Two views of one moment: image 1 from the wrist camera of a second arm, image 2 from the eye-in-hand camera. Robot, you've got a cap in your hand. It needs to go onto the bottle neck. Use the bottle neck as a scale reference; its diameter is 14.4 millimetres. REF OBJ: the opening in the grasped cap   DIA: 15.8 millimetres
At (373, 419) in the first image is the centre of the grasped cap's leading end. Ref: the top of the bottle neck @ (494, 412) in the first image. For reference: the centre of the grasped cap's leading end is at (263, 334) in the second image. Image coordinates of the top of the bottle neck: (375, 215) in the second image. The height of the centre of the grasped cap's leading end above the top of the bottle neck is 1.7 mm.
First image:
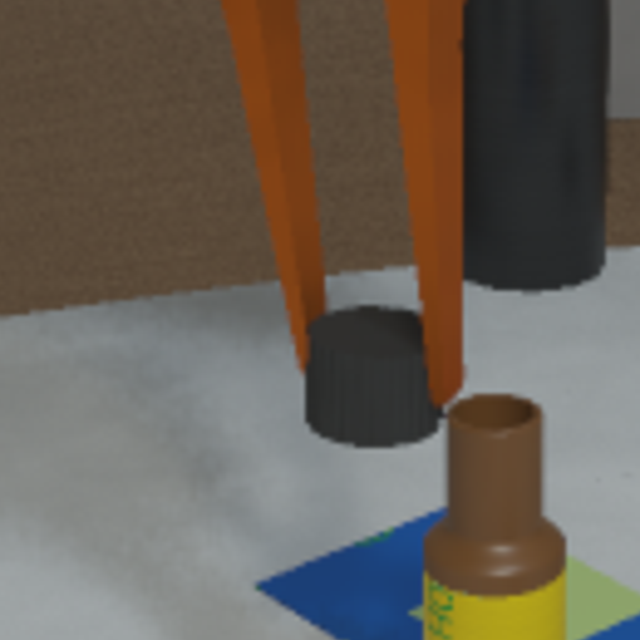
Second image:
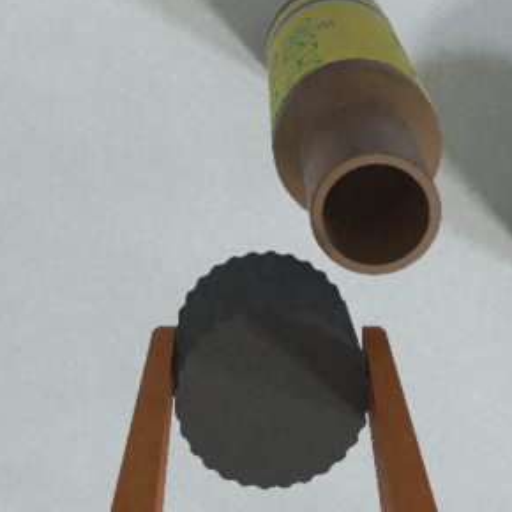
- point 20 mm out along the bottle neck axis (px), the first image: (493, 284)
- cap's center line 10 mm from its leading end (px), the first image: (376, 355)
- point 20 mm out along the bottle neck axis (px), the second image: (399, 301)
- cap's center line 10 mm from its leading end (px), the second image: (270, 380)
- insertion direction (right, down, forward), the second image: [0.00, -0.20, 0.98]
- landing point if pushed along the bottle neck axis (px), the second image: (263, 326)
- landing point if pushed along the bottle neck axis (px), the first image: (373, 429)
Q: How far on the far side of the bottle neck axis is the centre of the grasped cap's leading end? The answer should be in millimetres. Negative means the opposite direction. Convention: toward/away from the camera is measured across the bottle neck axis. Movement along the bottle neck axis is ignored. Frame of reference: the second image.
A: 11.5
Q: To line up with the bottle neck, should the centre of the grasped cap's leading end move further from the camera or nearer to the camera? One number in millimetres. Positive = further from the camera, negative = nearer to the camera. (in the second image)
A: -11.5
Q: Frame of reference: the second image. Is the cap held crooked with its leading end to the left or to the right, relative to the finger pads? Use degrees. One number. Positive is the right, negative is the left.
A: -3
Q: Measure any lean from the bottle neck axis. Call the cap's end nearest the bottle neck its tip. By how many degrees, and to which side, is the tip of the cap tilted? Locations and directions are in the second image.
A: 4° to the left
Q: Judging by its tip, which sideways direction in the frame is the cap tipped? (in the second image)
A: Left
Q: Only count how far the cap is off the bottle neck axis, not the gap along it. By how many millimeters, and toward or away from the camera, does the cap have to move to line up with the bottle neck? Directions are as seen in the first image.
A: 5.1 mm away from the camera.
